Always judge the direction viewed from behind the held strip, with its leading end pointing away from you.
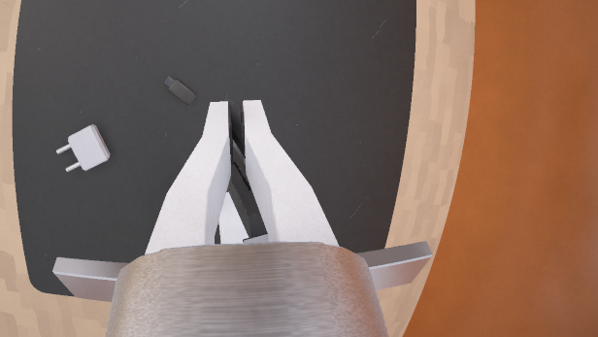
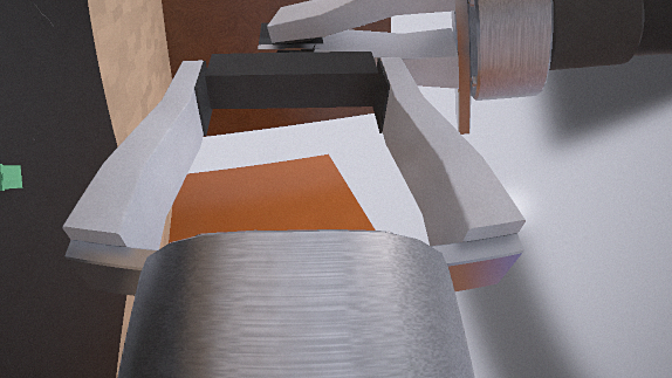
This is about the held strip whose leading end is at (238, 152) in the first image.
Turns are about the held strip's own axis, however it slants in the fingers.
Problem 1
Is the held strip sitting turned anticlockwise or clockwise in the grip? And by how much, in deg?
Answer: 13.2° anticlockwise
